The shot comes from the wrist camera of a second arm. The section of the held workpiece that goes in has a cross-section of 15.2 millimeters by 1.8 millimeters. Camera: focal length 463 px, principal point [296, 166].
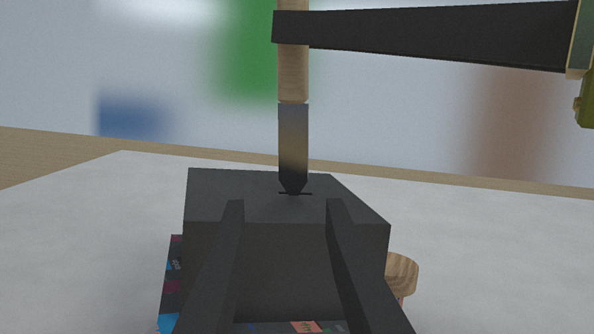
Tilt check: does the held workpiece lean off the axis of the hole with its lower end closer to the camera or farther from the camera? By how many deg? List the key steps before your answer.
If it were straight, the held workpiece would be seen about 75° from end-on
It's seen about 73° from end-on
Its top leans 75 - 73 = 2° closer to the camera, so its lower end points farther from the camera
So: farther, 2°
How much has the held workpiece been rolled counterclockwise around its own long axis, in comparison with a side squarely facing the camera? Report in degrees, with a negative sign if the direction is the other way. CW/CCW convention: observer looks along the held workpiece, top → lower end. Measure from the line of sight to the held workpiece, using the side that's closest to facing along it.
-14
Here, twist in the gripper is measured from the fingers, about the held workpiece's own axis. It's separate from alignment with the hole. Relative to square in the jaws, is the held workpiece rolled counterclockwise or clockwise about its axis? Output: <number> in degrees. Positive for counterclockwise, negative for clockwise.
17
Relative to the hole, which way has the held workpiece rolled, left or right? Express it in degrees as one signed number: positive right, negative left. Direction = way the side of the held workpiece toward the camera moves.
-25
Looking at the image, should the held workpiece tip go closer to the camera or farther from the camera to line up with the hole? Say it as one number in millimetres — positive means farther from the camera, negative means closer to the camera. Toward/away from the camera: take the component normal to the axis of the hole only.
6.3
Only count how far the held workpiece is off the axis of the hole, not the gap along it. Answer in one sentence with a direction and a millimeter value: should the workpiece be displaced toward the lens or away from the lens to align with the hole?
It should be displaced 6.3 mm away from the lens.
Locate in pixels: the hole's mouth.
[295, 193]
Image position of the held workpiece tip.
[293, 195]
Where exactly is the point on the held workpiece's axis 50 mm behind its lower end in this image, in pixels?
[293, 96]
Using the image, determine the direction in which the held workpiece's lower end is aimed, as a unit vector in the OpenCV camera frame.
[0.00, 0.97, 0.23]
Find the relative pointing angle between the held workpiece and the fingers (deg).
94°
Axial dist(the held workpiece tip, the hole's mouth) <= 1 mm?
yes
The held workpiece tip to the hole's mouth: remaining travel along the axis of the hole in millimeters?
0.4 mm
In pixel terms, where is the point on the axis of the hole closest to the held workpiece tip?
[295, 192]
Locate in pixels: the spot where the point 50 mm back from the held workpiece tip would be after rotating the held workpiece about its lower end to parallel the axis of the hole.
[302, 97]
